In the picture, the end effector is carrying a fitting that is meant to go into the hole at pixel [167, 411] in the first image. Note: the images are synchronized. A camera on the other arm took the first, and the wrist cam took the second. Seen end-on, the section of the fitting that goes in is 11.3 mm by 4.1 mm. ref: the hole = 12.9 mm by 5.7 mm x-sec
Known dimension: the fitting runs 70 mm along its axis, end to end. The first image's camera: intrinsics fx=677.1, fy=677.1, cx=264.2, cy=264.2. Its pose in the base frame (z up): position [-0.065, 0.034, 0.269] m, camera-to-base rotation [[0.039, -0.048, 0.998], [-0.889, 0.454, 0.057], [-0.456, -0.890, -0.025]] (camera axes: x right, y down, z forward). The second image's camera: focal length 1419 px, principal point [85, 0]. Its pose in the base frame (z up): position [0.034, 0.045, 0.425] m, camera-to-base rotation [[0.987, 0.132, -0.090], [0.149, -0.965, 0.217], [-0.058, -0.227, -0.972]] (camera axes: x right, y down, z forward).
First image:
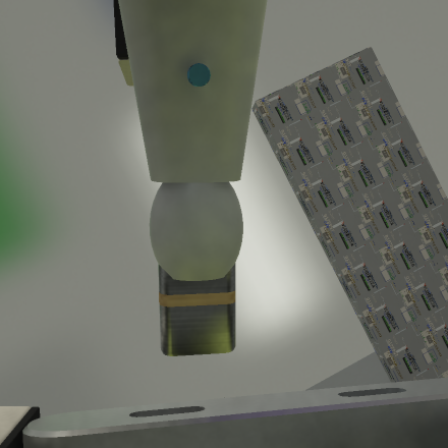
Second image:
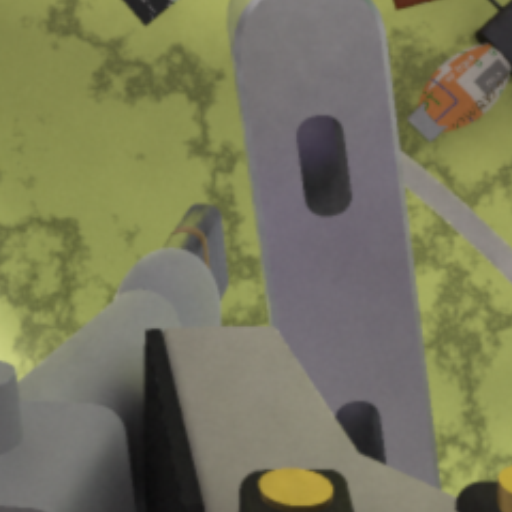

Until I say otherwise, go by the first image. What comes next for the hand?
Tilt the fitting's back end 15.7° away from the viewer, pivoting on its leading end. Turn it 2.3° anticlockwise, as seen from its back end. Move the fitting 5.4 mm to the left and 14.8 mm away from the viewer. Then slide it straight in.
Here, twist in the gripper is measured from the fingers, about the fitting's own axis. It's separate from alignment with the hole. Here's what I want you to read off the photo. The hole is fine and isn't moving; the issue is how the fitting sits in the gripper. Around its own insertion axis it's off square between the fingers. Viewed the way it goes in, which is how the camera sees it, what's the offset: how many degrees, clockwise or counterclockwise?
7.8 degrees counterclockwise
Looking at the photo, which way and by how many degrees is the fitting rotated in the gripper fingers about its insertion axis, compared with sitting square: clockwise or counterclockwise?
counterclockwise, 7.8°
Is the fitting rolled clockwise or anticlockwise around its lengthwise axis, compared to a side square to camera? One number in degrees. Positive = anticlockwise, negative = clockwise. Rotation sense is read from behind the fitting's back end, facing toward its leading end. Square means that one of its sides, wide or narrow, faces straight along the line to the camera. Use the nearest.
5.3
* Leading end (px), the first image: [198, 350]
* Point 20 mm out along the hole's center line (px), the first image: [161, 295]
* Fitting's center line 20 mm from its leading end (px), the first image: [196, 219]
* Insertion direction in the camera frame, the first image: [0.05, 1.00, -0.03]
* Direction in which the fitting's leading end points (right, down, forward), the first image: [-0.01, 0.97, 0.24]
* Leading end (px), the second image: [208, 248]
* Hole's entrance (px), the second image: [324, 166]
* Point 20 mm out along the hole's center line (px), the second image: [347, 223]
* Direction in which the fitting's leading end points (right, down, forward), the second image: [0.31, -0.23, 0.92]
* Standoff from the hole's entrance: 11.6 mm
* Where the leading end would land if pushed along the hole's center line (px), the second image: [204, 213]
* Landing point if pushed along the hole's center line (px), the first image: [202, 426]
